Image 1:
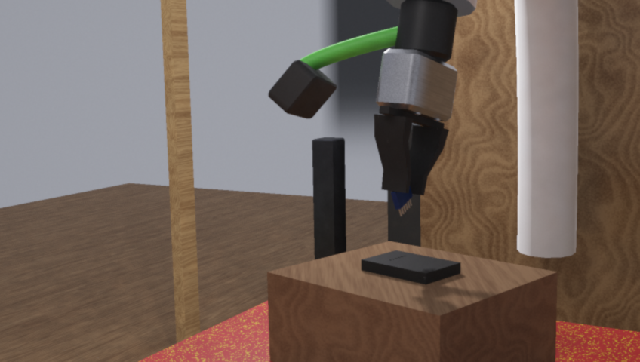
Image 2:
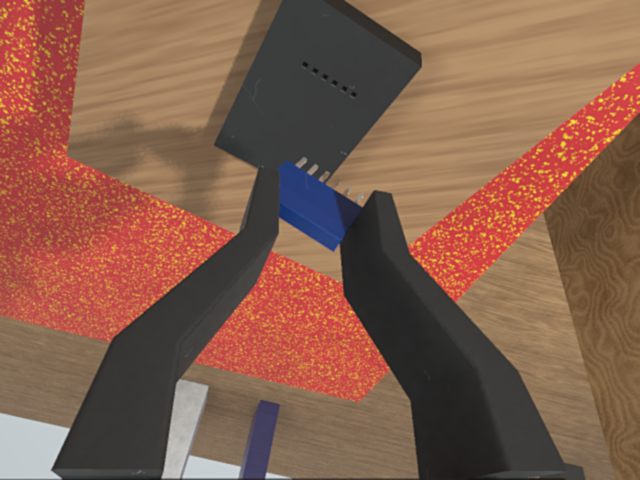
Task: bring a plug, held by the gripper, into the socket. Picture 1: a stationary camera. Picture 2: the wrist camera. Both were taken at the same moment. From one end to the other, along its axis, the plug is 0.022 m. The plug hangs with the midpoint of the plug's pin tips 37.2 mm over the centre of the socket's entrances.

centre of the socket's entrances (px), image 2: (329, 80)
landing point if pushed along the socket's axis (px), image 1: (406, 256)
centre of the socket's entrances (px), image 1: (397, 258)
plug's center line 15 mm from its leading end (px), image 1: (401, 193)
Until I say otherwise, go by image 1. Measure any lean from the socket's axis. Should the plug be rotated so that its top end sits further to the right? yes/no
yes
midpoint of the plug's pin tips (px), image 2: (333, 177)
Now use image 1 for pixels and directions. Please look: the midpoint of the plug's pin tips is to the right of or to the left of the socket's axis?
right
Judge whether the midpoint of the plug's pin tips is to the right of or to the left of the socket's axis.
right
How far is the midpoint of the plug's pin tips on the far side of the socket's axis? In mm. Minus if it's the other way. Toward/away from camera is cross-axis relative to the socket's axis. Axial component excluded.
+4.5
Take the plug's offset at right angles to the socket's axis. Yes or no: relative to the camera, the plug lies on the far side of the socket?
Yes
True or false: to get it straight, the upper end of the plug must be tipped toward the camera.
False
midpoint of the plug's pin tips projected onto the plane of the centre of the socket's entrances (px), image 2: (347, 99)
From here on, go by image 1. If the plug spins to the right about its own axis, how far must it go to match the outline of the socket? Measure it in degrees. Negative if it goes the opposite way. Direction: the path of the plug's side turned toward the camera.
-11
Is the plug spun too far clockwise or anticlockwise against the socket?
anticlockwise
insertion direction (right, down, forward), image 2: [0.15, -0.75, 0.64]
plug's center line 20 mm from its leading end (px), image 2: (298, 216)
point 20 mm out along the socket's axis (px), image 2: (320, 117)
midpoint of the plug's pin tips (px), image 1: (406, 210)
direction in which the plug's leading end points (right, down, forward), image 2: [0.42, -0.55, 0.72]
